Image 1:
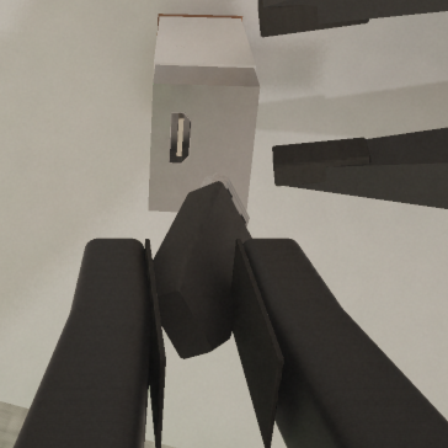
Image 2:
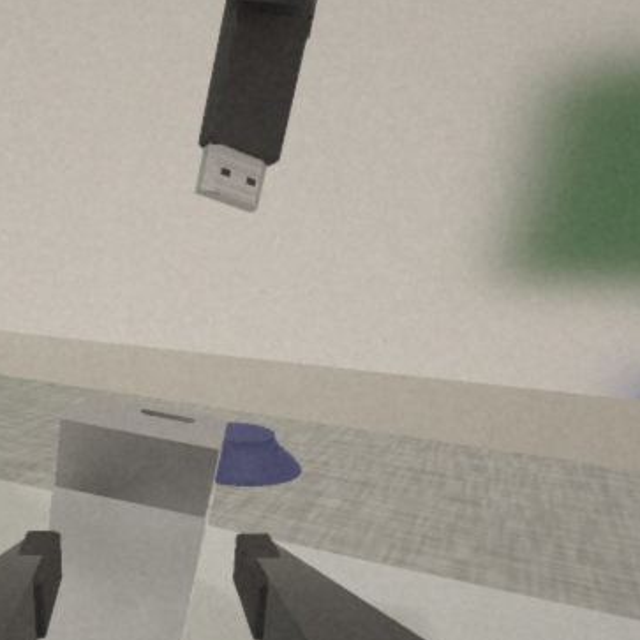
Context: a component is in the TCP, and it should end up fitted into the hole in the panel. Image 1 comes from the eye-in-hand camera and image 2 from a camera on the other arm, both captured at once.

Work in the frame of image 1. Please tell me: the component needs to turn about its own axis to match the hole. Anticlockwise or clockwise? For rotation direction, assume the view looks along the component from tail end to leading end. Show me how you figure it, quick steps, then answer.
Across its leading end, its midline runs from (214, 172) to (244, 229)
Matched to the hole, that would run from (232, 170) to (227, 230)
So it's rolled about 31° anticlockwise
Answer: Clockwise
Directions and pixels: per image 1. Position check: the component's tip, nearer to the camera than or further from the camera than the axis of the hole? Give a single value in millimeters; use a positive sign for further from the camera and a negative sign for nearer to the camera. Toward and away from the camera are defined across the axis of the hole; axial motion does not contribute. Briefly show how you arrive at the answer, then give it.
Image 1: leading end at (229, 201), hole at (180, 138)
Image 2: leading end at (228, 201), hole at (167, 416)
Let g be the gap along the axis, d the offset away from image 1's camera, and s the offset to the right in image 1
s ≈ 10.9 mm
In image 1 it looks 13.0 mm out along the axis: 0.37 g + 0.93 d - 0.07 s = 13.0
In image 2 it looks 45.9 mm out along the axis: 0.97 g - 0.26 s = 45.9
Solving: g = 50.2 mm, d = -5.2 mm
Answer: -5.2
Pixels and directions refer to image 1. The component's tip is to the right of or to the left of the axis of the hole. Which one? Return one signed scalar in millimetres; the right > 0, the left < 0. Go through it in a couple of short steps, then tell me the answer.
Leading end at (229, 201), hole at (180, 138)
Gap along the axis ≈ 50.3 mm
Pushed straight in, it lands at (219, 117)
Its miss has a component of 40.1 px to the right
Scale that way ≈ 3.69 px/mm
Offset = 40.1 / 3.69 = 10.9 mm
Answer: 10.9
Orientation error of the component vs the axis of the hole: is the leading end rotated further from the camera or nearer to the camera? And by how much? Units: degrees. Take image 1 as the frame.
2° further
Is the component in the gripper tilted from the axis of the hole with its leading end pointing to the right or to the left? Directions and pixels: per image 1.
Right
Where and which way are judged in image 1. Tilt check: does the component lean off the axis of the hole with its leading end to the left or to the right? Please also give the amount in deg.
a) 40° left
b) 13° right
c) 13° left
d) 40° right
b
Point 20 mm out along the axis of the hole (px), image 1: (179, 168)
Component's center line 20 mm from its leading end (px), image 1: (211, 246)
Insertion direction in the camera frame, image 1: [0.11, -0.44, 0.89]
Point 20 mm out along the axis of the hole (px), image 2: (180, 338)
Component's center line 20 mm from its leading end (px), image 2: (250, 95)
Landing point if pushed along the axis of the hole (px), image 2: (187, 431)
